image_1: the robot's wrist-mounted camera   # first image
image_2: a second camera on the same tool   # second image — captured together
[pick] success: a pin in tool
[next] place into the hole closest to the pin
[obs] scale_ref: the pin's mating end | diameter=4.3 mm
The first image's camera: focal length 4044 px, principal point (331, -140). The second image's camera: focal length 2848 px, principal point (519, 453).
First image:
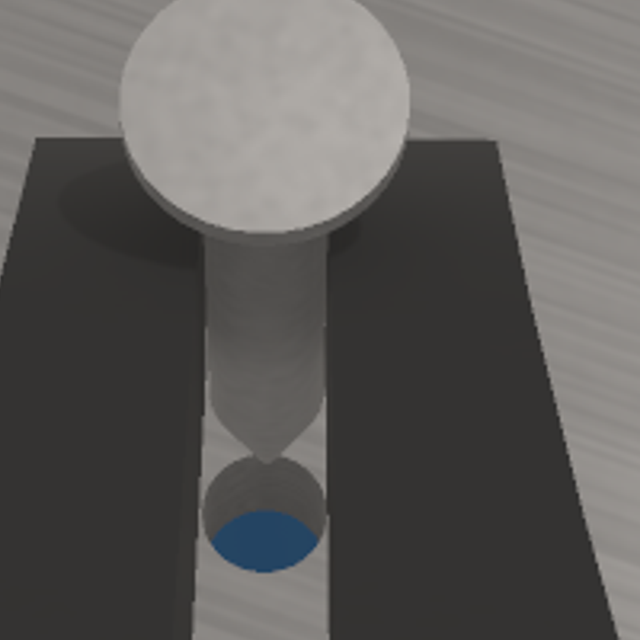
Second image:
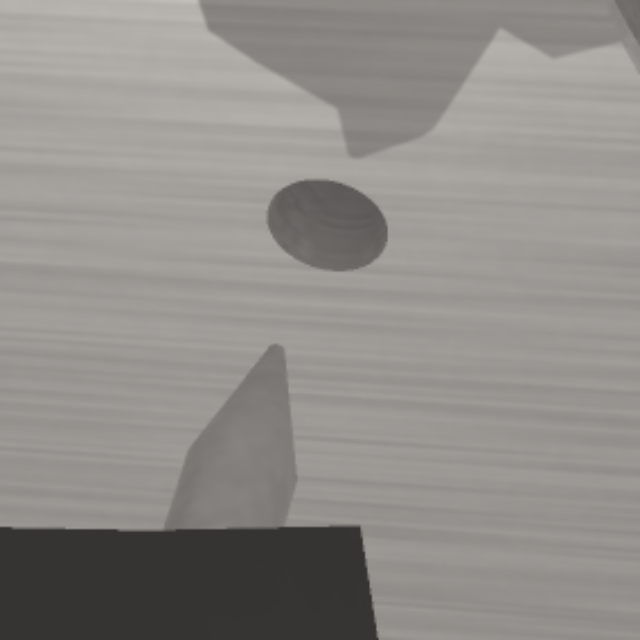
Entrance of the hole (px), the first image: (264, 512)
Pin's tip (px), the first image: (267, 455)
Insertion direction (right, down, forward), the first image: [-0.01, 0.51, 0.86]
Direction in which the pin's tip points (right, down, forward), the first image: [-0.01, 0.51, 0.86]
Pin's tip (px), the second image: (276, 350)
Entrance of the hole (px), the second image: (327, 225)
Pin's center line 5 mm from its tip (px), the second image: (249, 442)
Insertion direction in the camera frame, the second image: [0.15, -0.73, 0.67]
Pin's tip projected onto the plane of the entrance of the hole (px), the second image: (316, 214)
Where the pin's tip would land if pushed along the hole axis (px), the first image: (267, 529)

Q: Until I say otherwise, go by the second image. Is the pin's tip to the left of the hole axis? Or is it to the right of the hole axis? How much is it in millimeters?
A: 1 mm left

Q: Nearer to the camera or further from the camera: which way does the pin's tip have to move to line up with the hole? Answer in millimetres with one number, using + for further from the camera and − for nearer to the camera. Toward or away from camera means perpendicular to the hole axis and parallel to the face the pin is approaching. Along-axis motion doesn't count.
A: 0

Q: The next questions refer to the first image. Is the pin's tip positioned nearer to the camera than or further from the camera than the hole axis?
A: Nearer

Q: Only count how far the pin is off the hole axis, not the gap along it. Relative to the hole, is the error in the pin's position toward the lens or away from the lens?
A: Toward the lens

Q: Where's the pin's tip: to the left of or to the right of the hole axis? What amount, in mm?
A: 0 mm
